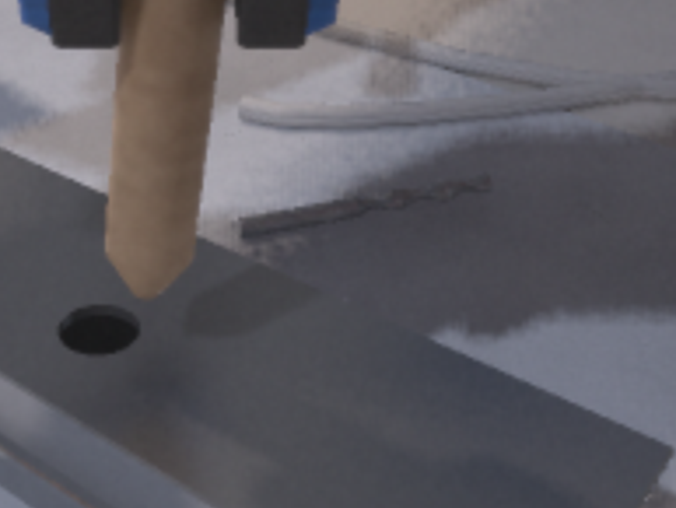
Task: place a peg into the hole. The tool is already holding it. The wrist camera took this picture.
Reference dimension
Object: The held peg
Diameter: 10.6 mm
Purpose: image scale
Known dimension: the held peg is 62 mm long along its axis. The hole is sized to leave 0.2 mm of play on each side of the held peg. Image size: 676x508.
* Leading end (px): (145, 290)
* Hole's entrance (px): (99, 329)
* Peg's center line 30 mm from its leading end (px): (166, 71)
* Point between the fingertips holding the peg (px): (178, 24)
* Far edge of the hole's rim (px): (98, 304)
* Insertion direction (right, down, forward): [0.00, 0.82, 0.57]
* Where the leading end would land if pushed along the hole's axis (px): (147, 358)
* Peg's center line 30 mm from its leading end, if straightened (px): (140, 62)
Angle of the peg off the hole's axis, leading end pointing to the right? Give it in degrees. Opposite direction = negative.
-5
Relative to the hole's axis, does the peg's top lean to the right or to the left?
Right
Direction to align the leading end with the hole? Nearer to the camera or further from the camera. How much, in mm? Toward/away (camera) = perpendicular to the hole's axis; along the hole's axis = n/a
Further, 6.5 mm
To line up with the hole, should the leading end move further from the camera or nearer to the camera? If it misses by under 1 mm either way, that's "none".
Further
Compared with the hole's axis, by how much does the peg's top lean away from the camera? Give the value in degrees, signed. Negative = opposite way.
-4
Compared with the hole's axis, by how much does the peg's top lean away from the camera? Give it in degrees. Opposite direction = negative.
-4
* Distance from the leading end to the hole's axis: 9.0 mm
